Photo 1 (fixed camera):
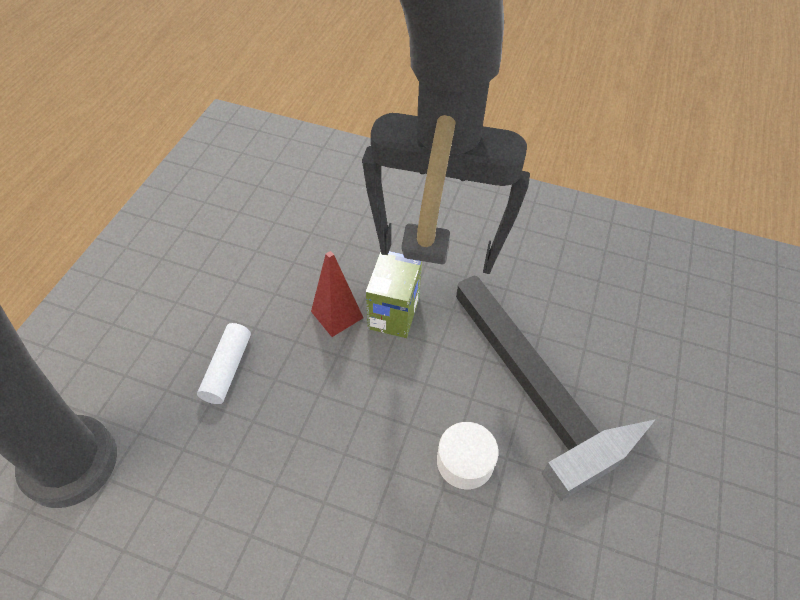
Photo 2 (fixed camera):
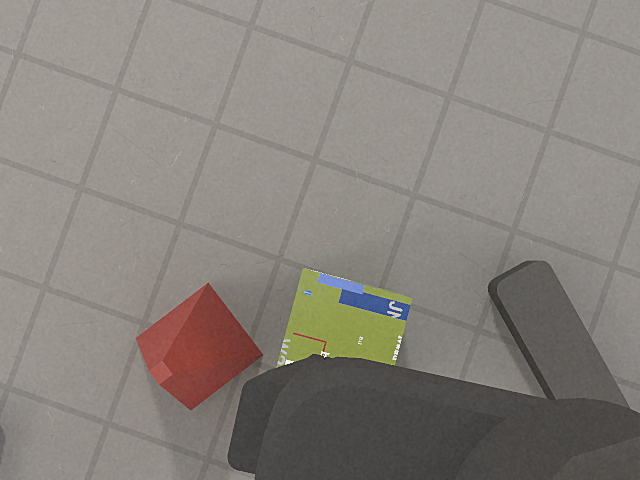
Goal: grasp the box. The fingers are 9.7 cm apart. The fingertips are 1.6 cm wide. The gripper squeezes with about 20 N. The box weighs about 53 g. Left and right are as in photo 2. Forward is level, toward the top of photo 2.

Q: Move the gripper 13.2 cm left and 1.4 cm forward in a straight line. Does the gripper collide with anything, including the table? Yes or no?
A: No
